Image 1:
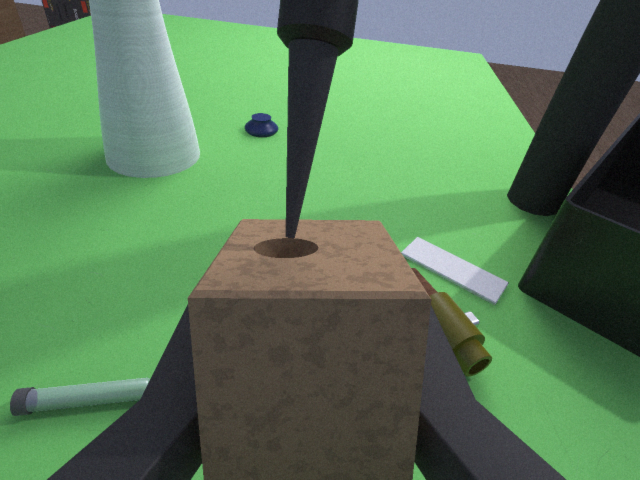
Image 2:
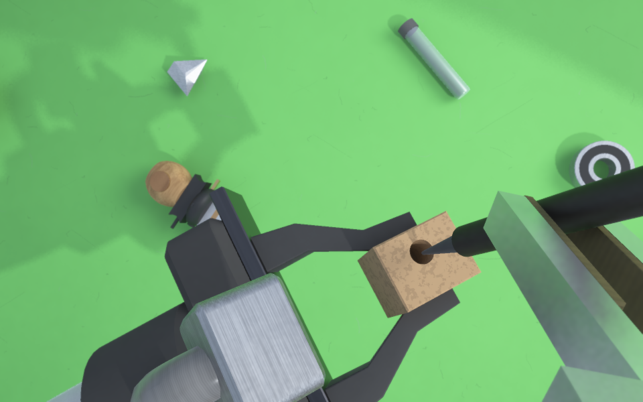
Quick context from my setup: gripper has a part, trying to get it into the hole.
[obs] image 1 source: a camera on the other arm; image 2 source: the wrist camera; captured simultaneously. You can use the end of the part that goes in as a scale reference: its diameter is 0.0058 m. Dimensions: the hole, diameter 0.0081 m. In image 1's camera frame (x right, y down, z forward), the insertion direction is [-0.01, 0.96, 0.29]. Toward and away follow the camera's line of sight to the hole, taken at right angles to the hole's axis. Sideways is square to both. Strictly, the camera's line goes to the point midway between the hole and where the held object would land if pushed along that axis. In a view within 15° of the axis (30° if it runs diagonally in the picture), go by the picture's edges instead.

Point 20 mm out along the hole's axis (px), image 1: (284, 75)
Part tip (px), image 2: (423, 253)

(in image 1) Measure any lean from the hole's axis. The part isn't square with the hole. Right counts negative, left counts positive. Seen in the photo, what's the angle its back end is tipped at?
-7°

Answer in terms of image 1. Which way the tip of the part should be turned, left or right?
It should be turned to the right.
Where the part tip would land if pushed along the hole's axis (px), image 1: (290, 248)
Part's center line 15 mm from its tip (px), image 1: (305, 112)

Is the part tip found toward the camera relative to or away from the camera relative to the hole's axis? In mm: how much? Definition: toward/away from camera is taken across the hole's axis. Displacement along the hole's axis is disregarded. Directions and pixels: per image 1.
Toward, 0.4 mm
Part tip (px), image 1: (290, 237)
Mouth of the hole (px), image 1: (286, 247)
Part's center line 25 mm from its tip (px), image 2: (469, 240)
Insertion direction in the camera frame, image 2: [-0.15, 0.28, 0.95]
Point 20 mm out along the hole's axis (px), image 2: (444, 238)
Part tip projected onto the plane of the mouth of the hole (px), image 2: (421, 253)

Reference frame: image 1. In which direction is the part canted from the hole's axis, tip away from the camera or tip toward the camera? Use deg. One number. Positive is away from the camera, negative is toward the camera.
-8

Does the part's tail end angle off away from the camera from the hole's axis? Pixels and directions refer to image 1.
Yes
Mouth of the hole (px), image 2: (421, 251)

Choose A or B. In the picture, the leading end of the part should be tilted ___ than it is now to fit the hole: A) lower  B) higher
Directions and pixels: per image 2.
A
